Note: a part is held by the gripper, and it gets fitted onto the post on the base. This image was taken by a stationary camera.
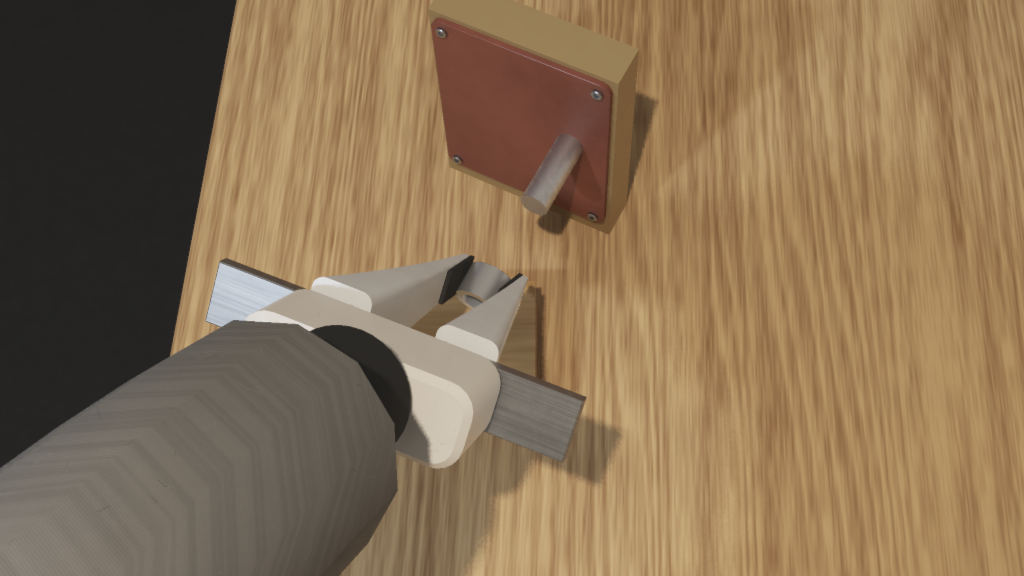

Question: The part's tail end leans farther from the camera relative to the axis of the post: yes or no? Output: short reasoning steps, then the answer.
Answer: If it were straight, the part would be seen about 66° from end-on
It's seen about 71° from end-on
Its tail end leans 71 - 66 = 5° farther from the camera, so its leading end points closer to the camera
Answer: yes
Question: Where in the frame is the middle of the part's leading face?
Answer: (493, 274)
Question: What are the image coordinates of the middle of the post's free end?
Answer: (533, 205)
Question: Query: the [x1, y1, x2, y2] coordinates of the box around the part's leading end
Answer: [472, 261, 514, 288]
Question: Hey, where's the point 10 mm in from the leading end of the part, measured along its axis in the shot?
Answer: (482, 294)
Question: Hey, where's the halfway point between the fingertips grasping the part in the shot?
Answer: (492, 280)
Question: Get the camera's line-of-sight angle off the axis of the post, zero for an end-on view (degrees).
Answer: 63
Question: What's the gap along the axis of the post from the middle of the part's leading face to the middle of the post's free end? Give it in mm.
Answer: 37.3 mm
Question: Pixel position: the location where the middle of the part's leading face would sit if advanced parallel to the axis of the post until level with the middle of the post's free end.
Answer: (534, 205)
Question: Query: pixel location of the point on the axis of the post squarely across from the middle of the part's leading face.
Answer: (492, 274)
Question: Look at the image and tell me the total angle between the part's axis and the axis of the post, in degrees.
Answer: 4
